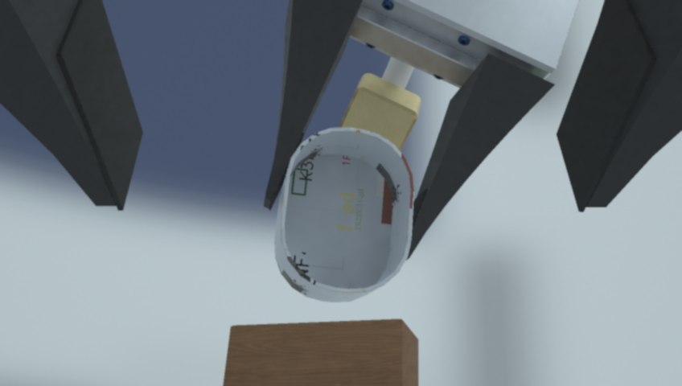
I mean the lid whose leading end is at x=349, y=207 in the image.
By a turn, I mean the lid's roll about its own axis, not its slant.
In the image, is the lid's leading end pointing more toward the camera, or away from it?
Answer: toward
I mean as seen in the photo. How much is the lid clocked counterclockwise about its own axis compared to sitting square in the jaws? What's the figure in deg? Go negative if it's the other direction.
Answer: +18
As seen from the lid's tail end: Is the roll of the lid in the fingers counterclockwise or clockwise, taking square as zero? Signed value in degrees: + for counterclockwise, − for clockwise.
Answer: -18
